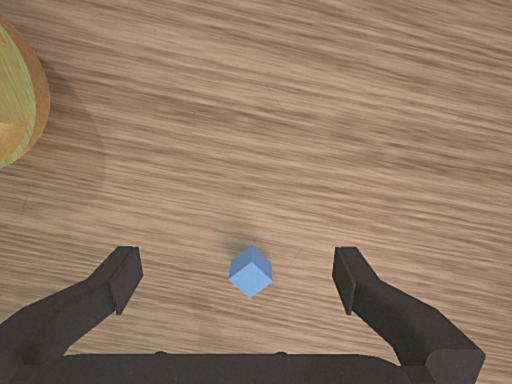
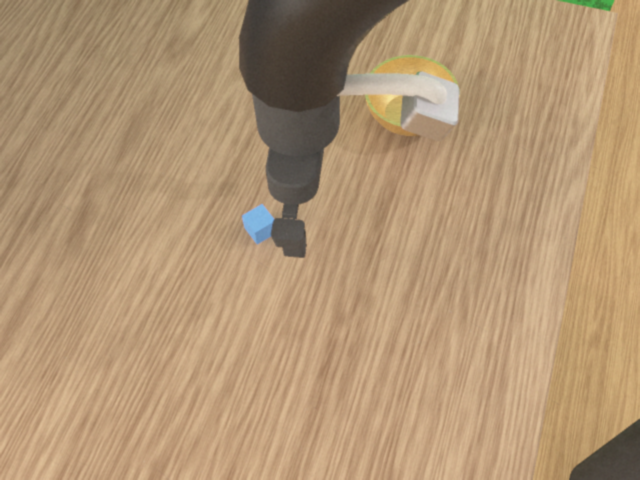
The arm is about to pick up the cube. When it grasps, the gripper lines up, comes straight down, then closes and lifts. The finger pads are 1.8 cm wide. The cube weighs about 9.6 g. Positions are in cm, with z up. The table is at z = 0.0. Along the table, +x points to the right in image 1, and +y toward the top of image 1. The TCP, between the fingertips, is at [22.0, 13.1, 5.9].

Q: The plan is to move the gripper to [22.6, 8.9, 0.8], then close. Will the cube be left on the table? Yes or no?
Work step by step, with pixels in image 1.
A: Open fingertips: [184, 267] and [319, 268]
Their height above the table: 0.8 cm
Way in: clear.
The fingers overlap it by 1.4 cm from their tips.
Width at the pads: 3.0 cm
Once gripped, the pads press on it head-on.
Weight: about 9.6 g
Center of mass: [251, 270], 0.0 cm horizontally from the middle of where it's gripped
The pads can hold that.
Answer: No

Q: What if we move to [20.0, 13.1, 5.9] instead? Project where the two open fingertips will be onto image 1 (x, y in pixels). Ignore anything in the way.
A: [104, 261] and [295, 261]

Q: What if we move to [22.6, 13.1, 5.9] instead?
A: [152, 261] and [344, 261]

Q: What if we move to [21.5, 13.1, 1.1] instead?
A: [161, 219] and [308, 219]

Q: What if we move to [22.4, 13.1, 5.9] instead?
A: [149, 261] and [340, 261]

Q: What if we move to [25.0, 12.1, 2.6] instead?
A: [210, 243] and [366, 243]

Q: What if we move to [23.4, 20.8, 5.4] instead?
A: [151, 106] and [378, 106]
